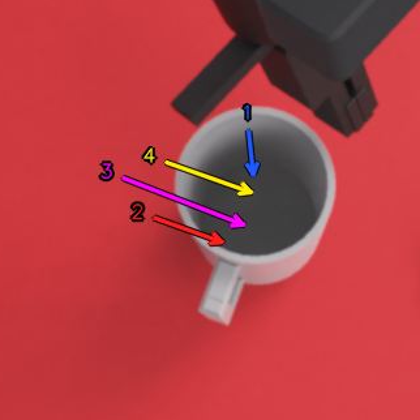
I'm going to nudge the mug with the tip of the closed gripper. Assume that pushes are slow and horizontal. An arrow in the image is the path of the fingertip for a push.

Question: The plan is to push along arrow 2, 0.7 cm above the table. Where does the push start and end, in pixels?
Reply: From (154, 217) to (221, 242)

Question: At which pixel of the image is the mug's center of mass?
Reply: (253, 217)

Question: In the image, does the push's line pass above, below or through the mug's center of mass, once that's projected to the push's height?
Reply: Below it

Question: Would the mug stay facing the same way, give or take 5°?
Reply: No.
